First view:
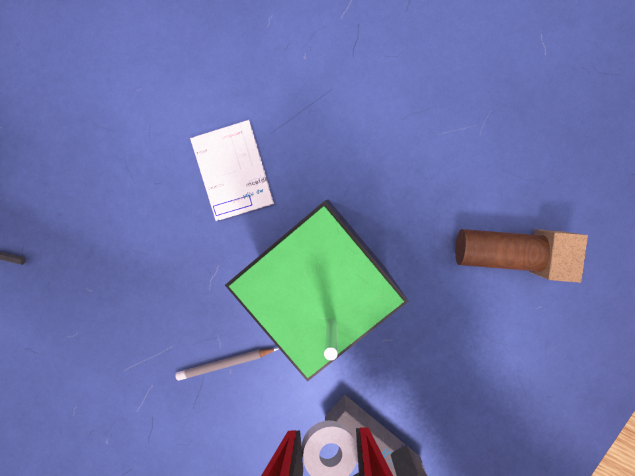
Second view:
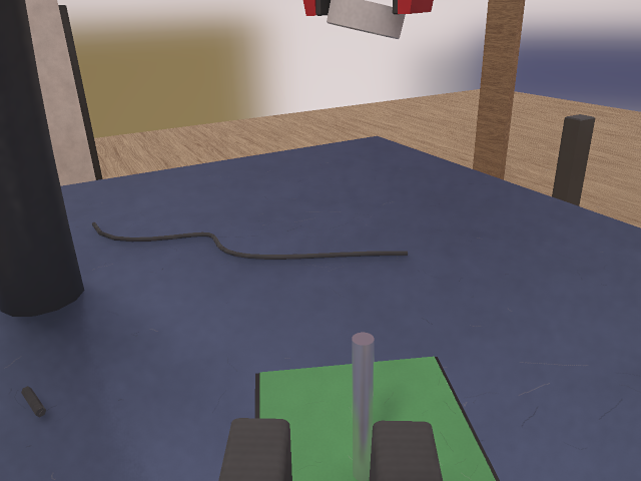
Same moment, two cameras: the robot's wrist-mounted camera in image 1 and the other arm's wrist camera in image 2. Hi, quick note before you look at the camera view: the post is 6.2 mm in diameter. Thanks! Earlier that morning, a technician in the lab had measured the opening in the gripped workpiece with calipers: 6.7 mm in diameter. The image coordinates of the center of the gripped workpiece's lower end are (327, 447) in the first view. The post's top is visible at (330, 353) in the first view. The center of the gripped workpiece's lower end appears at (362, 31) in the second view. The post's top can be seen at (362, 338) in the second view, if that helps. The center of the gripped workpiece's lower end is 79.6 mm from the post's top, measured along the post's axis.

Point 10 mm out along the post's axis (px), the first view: (330, 361)
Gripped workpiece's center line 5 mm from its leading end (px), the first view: (330, 454)
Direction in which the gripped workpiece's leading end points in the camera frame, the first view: [-0.13, 0.05, 0.99]
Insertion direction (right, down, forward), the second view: [0.03, 0.91, 0.41]
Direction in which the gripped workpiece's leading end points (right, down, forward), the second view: [-0.20, 0.90, 0.38]
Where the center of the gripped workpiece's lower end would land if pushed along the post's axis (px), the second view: (361, 340)
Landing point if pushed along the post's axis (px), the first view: (330, 355)

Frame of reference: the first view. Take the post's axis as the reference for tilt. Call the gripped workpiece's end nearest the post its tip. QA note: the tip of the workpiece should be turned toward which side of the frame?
Right

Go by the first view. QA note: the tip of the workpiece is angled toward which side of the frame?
Left

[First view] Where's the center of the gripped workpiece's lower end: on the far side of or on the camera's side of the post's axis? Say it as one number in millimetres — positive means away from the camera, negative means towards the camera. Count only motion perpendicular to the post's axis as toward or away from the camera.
1

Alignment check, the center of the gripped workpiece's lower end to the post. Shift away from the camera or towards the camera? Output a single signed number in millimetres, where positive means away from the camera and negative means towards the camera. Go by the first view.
-1

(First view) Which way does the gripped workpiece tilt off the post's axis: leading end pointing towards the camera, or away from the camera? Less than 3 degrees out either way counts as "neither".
Away

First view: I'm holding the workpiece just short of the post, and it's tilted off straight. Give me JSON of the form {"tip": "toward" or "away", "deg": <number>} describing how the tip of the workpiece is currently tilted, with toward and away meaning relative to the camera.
{"tip": "away", "deg": 9}

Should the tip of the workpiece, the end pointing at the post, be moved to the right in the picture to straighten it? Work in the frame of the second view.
Yes

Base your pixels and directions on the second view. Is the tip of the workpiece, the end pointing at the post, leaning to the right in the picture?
No

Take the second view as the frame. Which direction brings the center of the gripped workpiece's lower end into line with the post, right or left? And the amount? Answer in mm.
0 mm
